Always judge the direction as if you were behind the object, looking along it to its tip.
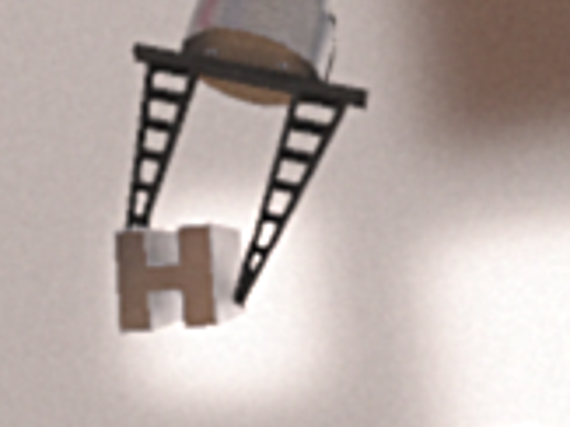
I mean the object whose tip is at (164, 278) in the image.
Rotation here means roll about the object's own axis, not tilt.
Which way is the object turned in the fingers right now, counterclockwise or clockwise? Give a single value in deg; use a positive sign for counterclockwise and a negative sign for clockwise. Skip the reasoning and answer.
-18
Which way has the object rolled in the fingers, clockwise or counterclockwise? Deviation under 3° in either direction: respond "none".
clockwise
